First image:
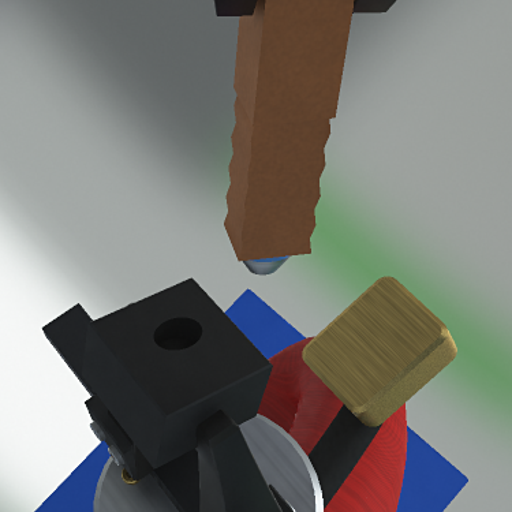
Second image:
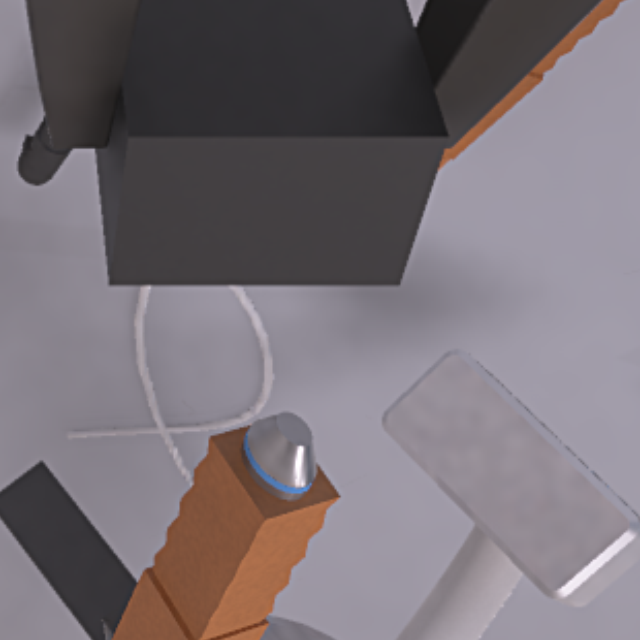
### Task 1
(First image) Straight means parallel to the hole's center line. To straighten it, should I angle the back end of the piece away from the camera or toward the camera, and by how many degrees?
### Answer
Toward the camera, 5 degrees
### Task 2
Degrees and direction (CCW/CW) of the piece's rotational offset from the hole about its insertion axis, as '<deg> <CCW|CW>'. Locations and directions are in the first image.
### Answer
25 CW
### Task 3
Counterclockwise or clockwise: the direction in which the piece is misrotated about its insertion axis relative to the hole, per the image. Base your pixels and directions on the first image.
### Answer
clockwise
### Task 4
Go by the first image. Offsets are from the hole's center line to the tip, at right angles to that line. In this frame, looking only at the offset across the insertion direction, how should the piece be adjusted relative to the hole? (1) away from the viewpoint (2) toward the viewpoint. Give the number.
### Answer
1
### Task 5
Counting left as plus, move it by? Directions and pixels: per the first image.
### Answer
11.1 mm
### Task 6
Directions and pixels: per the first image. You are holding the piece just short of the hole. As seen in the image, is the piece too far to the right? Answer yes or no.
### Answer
Yes
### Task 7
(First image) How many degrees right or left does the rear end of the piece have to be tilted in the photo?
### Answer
7° right.
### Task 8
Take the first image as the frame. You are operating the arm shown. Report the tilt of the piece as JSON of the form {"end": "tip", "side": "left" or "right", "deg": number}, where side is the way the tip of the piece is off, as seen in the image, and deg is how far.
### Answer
{"end": "tip", "side": "right", "deg": 7}
